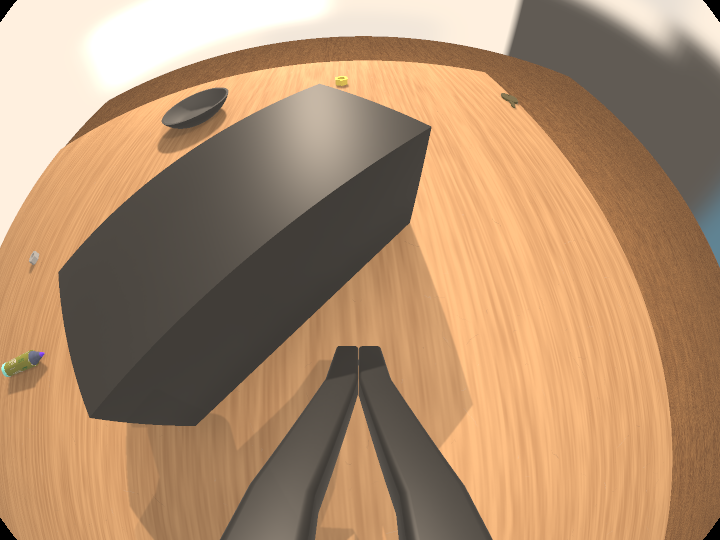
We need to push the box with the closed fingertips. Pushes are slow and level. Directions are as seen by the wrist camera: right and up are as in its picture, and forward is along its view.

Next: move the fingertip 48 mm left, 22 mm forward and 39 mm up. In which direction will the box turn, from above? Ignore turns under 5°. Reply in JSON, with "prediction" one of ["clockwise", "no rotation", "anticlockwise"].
{"prediction": "no rotation"}
